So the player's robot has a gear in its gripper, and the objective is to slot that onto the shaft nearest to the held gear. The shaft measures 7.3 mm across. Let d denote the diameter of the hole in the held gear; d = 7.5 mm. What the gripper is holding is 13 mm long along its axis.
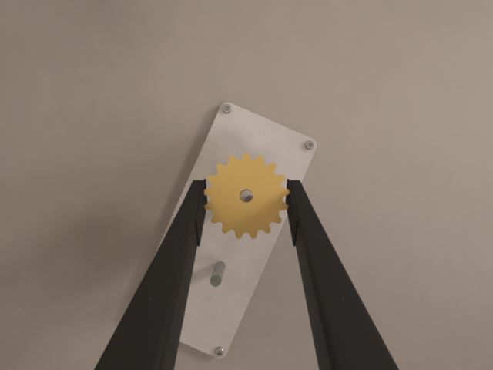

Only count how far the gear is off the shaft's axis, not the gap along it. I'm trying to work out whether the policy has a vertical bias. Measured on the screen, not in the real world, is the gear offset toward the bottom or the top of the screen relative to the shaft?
Top
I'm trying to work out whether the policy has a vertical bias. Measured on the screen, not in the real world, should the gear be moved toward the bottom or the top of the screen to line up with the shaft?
Bottom
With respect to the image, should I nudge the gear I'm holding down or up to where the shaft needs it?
down
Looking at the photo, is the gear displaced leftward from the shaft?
Yes
